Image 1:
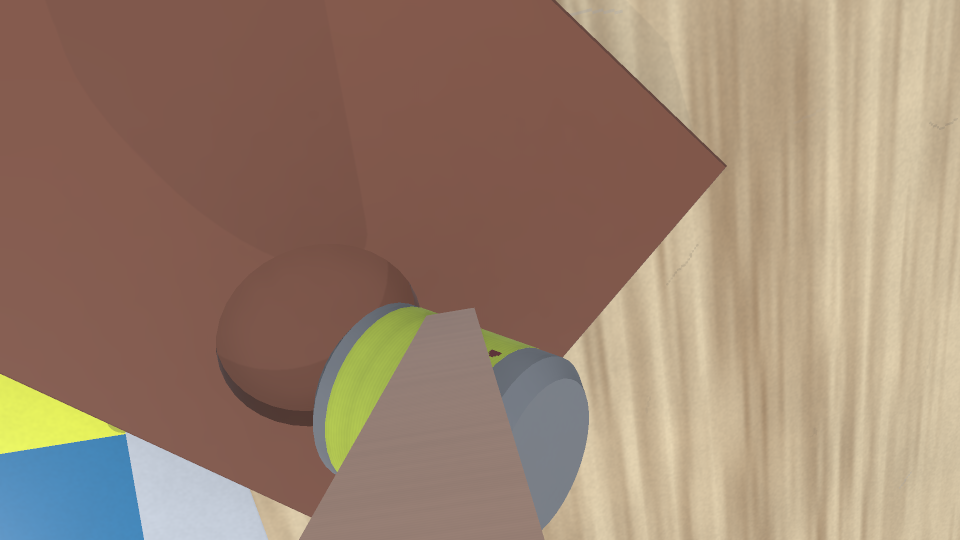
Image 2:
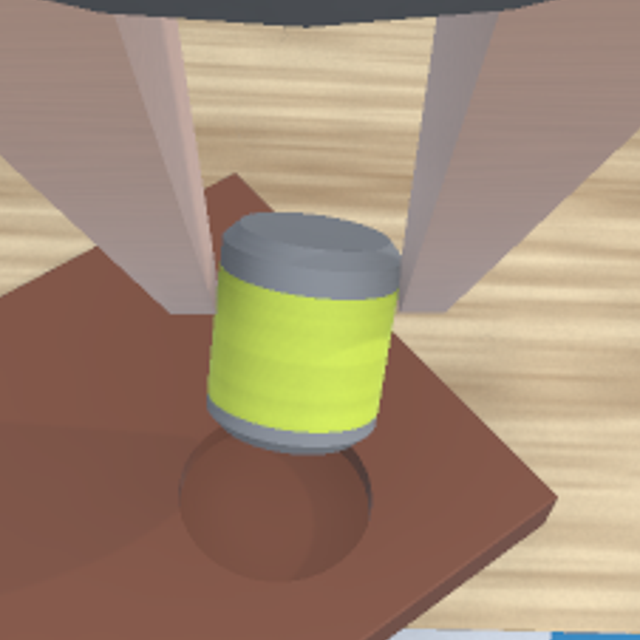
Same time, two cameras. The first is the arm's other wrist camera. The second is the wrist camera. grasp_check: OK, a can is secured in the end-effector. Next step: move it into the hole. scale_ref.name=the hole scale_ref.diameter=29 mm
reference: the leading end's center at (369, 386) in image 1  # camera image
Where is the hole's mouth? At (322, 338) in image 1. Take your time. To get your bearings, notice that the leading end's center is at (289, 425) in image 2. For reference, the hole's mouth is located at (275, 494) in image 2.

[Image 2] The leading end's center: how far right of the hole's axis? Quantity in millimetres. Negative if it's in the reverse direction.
1.0

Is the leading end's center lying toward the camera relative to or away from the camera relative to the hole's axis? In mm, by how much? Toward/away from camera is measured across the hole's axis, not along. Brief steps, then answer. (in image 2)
Image 2: leading end at (289, 425), hole at (275, 494)
Image 1: leading end at (369, 386), hole at (322, 338)
Let g be the gap along the axis, d the offset away from image 2's camera, and s the offset to the right in image 2
s ≈ 1.0 mm
In image 2 it looks 9.8 mm out along the axis: 0.5 g + 0.87 d - 0.01 s = 9.8
In image 1 it looks 3.6 mm across the axis (right is positive): 0.99 d - 0.12 s = 3.6
Solving: g = 13.1 mm, d = 3.8 mm
=> away, 3.8 mm

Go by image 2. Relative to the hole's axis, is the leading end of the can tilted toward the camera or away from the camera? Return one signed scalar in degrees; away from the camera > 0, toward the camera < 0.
-35
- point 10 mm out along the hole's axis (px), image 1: (335, 374)
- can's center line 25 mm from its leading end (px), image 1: (527, 454)
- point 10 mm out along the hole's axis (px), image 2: (278, 459)
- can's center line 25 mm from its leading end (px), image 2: (313, 248)
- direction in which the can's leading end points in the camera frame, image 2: [-0.13, 0.88, 0.47]
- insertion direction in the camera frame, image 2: [-0.06, 0.46, 0.89]
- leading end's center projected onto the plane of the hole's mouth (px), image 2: (284, 473)
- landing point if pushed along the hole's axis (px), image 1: (350, 338)

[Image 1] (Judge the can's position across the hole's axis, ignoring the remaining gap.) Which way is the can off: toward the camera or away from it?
Away from the camera, 1.6 mm.

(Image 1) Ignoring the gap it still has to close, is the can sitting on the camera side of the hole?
No
